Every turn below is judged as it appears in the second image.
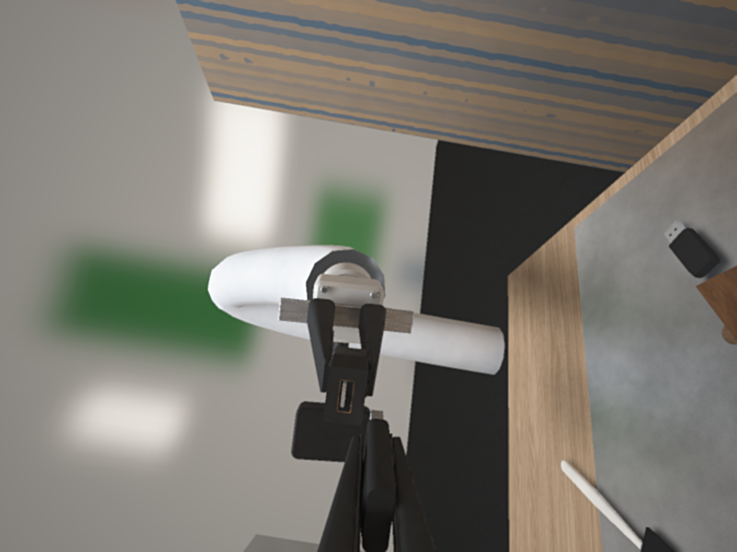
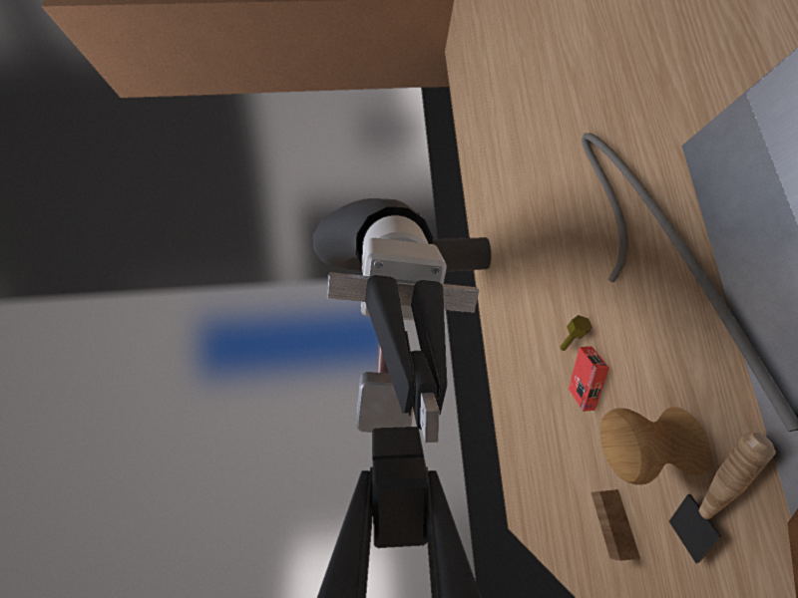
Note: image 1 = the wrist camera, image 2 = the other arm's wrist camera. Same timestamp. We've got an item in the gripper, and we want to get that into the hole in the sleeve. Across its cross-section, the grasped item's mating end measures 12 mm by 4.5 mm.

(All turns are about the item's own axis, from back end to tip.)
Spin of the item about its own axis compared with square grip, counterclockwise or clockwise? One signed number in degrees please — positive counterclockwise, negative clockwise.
7
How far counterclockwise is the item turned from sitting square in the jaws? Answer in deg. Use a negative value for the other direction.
7
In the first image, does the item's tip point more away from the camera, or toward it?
away
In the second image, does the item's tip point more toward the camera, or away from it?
toward
